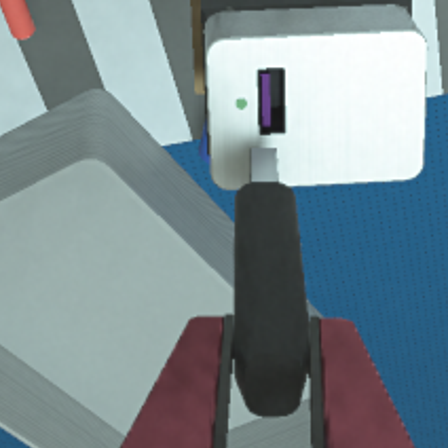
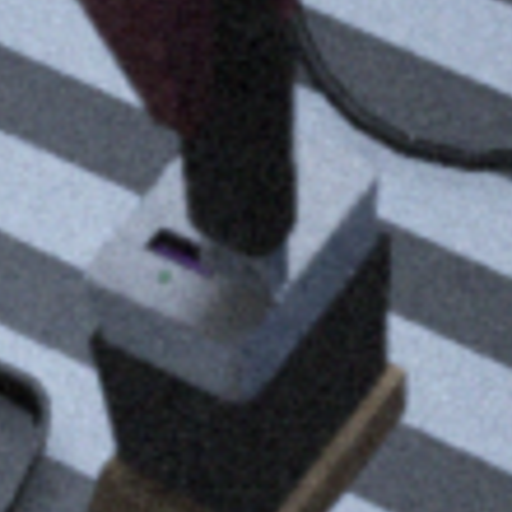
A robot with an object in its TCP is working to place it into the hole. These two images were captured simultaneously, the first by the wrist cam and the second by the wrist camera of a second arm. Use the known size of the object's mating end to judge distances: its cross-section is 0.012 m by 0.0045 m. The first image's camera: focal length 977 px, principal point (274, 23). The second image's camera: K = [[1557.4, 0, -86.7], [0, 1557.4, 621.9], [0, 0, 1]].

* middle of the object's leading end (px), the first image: (262, 177)
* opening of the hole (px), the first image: (271, 101)
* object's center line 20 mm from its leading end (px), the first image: (266, 247)
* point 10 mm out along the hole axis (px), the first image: (276, 126)
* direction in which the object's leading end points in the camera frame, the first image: [-0.04, -0.38, 0.92]
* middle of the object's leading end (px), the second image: (244, 274)
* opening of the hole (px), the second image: (185, 252)
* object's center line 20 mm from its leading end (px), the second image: (239, 182)
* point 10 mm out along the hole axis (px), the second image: (178, 205)
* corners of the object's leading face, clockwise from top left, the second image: (219, 244), (290, 281), (271, 305), (200, 267)
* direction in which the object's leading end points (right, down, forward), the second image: [0.23, 0.39, 0.89]
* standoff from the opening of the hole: 4.4 mm
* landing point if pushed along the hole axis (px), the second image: (247, 294)
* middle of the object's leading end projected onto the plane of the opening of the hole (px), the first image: (260, 166)
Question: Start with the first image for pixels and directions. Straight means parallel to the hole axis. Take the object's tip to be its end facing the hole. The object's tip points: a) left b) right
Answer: b
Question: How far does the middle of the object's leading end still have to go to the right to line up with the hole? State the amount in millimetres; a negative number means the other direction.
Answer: 3.6
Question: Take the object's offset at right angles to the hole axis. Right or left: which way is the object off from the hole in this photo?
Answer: It's off to the left.
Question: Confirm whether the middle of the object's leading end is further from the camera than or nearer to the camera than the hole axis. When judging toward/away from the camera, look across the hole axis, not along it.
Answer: further
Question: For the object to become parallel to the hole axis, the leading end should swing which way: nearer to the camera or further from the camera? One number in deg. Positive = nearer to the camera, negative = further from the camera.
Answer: -3.3
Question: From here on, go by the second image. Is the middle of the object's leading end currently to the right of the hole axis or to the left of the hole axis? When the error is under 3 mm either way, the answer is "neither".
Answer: right
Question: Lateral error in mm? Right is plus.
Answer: 7.8 mm
